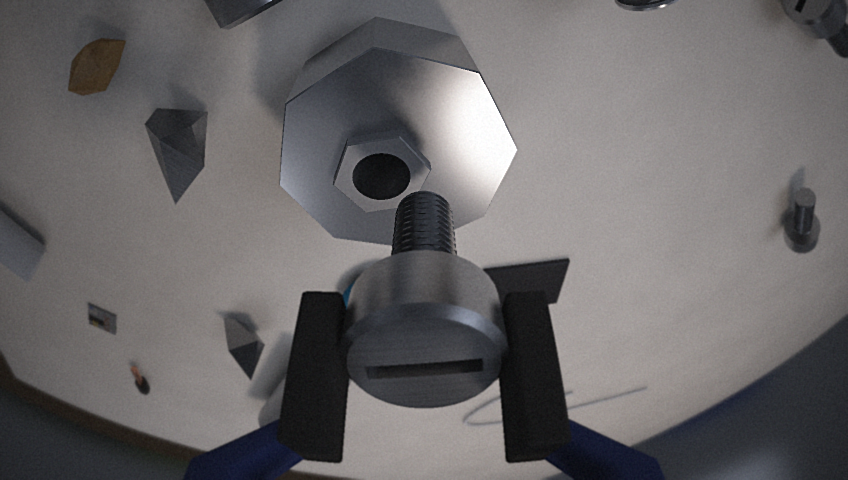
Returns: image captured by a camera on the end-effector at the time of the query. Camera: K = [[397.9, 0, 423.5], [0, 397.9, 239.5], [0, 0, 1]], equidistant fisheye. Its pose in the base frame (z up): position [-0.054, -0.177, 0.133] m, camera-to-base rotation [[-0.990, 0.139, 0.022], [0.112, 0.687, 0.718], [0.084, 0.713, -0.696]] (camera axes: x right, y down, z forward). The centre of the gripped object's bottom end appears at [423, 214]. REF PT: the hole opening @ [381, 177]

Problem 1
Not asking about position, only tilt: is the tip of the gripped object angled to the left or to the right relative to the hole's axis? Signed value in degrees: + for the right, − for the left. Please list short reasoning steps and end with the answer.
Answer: Tip at [423, 214]
50 mm back along its center line: [423, 362]
If it were straight, that would be at [445, 385]
The difference has a component of 21.4 px to the left
At about 5.34 px/mm, that's 21.4 / 5.34 = 4.0 mm
Its tail end leans asin(4.0 / 50) = 5° that way, so its tip points to the right
=> 5

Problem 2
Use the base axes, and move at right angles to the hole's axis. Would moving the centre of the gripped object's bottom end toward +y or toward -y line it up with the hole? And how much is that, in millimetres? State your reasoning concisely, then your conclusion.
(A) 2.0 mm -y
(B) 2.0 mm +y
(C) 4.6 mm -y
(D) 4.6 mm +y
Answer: Move to the right ≈ -11.4 mm, along [-1.00, 0.10, 0.00]
Move further from the camera ≈ -3.5 mm, along [0.10, 1.00, 0.00]
y: -11.4 × 0.1 + -3.5 × 1.0 = -4.6 mm
=> C

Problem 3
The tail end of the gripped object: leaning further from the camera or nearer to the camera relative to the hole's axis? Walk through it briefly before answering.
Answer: If it were straight, the gripped object would be seen about 42° from end-on
It's seen about 31° from end-on
Its tail end leans 42 - 31 = 11° nearer to the camera, so its tip points further from the camera
=> Nearer

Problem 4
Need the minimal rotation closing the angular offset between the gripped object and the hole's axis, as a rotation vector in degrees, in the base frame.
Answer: [-11, -4, 0]

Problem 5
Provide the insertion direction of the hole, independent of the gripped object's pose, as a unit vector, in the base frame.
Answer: [0.00, 0.00, -1.00]

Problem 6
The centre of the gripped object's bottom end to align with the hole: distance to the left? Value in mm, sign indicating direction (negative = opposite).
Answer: 11.4

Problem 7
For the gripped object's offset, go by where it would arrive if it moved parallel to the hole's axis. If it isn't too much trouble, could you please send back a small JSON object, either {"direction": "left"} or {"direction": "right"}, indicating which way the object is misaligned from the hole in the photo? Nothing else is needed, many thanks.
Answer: {"direction": "right"}

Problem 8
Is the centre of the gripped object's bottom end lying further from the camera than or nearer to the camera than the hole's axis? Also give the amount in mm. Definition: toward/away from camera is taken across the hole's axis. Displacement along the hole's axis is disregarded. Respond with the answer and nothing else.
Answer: 3.5 mm further

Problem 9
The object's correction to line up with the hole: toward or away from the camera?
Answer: Toward
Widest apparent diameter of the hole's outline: 58 px
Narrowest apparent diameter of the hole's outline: 46 px
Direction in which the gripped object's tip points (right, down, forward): [0.00, -0.58, 0.82]
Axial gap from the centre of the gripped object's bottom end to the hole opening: 13.6 mm
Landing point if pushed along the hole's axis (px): [420, 184]
